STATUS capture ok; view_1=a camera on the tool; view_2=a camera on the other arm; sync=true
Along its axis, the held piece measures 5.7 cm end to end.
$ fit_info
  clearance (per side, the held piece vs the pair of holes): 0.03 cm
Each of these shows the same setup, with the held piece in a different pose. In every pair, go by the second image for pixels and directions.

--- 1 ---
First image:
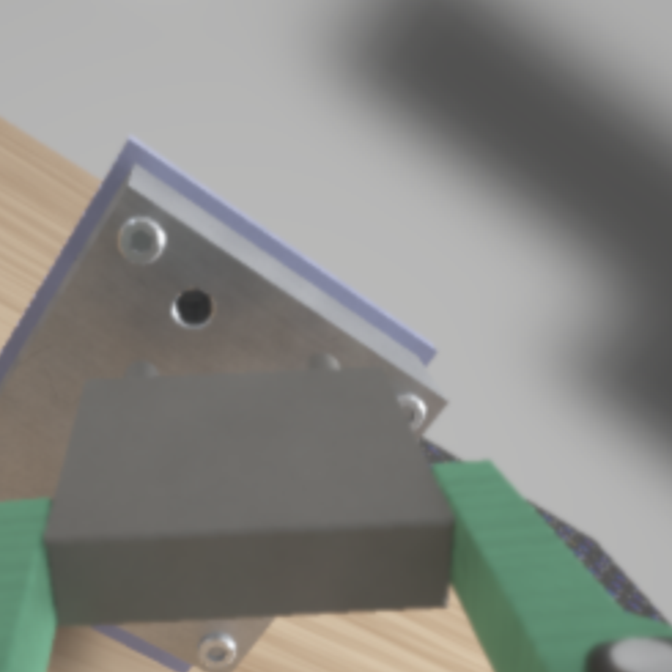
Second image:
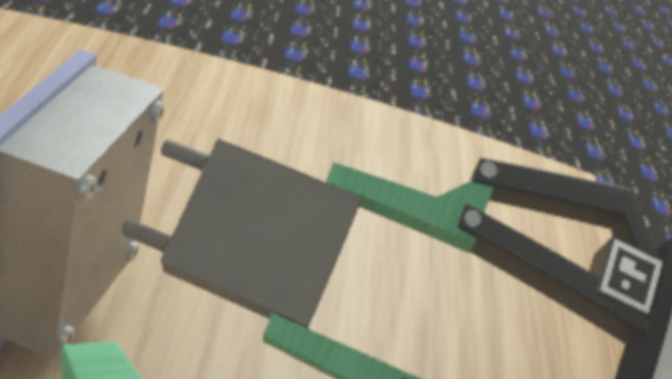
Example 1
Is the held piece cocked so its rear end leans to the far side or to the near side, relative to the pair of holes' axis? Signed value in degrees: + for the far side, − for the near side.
1

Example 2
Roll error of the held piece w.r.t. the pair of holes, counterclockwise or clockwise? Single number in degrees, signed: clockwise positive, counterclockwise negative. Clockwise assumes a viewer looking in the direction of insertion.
-36

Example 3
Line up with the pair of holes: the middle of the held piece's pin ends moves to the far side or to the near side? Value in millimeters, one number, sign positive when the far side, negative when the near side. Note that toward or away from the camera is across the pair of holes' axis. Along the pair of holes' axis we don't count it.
2.5

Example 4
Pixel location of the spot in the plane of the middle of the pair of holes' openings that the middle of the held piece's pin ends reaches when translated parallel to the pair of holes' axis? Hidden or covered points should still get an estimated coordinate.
[113, 174]

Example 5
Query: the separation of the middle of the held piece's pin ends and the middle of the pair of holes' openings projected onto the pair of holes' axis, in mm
9.6 mm

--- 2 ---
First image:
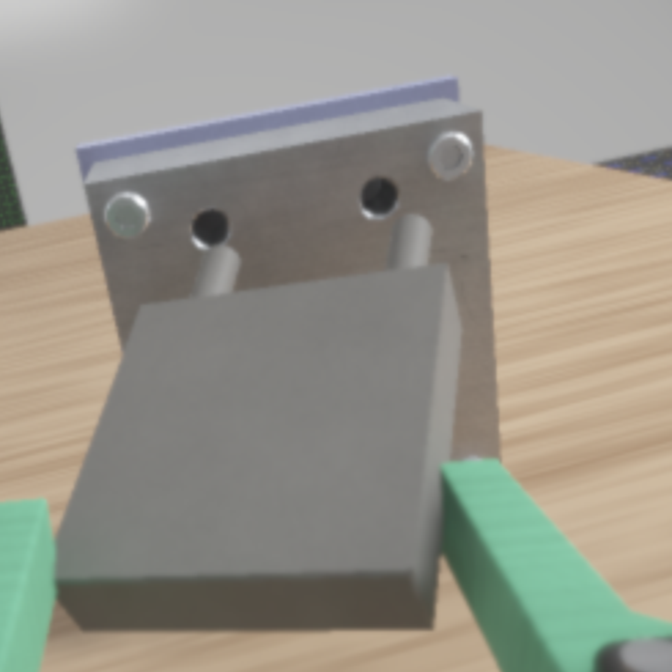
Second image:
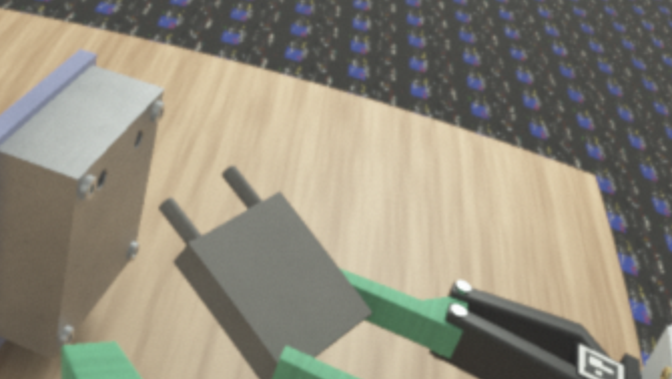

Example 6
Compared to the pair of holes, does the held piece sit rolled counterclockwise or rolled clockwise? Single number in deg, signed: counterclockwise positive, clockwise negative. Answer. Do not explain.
8

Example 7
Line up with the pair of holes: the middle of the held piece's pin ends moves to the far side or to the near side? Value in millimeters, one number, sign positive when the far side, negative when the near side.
0.1

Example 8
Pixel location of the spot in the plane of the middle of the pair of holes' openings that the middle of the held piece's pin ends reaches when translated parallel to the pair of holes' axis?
[121, 157]

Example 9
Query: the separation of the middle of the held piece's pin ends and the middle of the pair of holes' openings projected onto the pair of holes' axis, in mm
23.1 mm

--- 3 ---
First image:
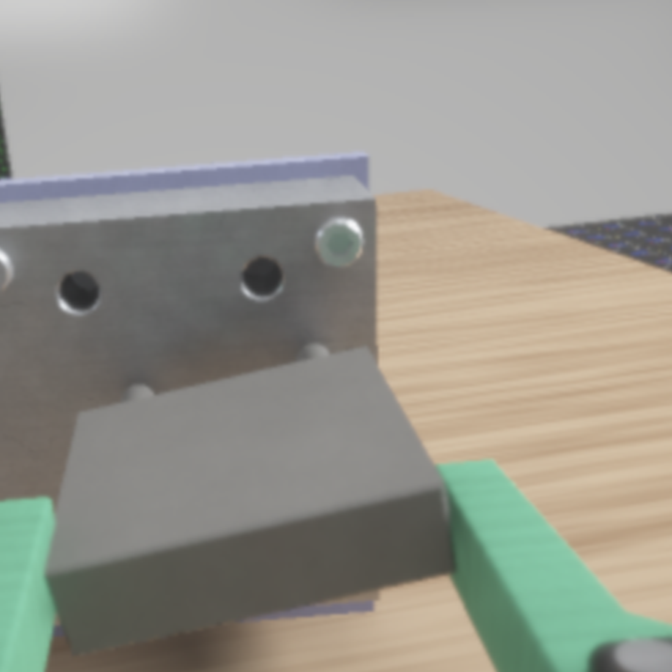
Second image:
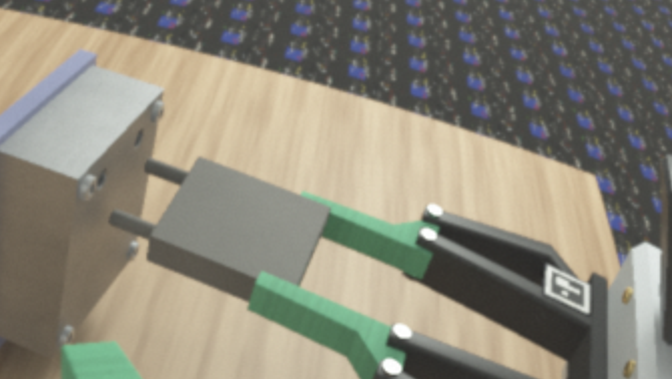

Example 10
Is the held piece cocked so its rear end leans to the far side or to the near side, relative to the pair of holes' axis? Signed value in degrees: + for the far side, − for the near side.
1

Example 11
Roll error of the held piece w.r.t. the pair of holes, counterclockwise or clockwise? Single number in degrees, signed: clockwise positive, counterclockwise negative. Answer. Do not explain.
-9

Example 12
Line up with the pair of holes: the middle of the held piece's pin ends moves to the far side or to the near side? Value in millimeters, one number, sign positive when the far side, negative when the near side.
-13.5

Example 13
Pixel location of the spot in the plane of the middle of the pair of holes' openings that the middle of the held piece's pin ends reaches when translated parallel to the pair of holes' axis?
[124, 187]

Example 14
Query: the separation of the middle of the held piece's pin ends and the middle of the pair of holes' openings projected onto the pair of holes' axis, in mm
1.8 mm
